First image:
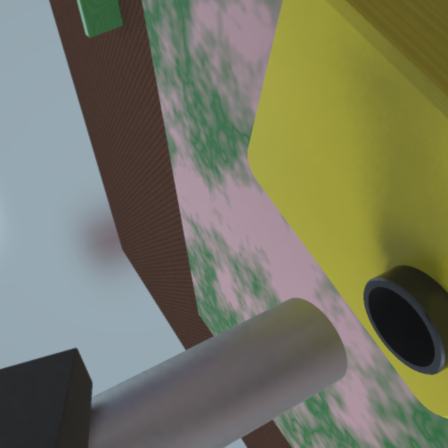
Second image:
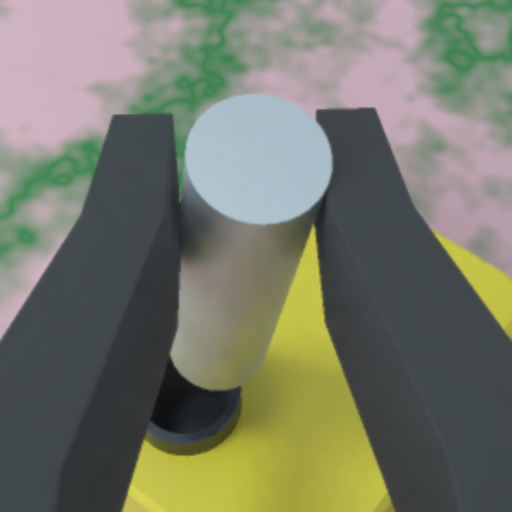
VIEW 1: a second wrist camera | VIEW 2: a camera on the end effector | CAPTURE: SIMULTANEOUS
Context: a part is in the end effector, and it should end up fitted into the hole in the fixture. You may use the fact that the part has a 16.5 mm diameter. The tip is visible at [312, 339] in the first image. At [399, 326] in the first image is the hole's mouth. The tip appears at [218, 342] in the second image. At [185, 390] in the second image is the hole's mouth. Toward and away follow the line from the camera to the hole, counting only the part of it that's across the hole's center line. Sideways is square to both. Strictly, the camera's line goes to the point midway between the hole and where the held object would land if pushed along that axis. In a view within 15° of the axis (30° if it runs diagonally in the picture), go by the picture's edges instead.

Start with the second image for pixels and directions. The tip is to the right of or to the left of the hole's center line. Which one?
Right
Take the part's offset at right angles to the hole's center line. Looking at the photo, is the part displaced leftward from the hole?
No
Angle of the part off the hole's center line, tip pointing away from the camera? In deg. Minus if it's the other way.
+9
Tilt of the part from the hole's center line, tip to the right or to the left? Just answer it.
Left
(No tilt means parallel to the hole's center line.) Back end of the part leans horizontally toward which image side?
Right
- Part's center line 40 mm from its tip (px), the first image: [121, 442]
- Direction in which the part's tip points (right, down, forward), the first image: [0.88, -0.33, 0.33]
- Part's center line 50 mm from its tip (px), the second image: [246, 214]
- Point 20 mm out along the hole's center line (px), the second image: [176, 340]
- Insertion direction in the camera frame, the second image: [-0.02, 0.53, 0.85]
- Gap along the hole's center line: 18.2 mm
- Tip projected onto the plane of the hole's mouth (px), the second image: [222, 387]
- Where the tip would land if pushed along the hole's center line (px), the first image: [393, 297]
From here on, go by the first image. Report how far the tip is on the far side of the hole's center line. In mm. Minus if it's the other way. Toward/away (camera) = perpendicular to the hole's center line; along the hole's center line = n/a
-4.5
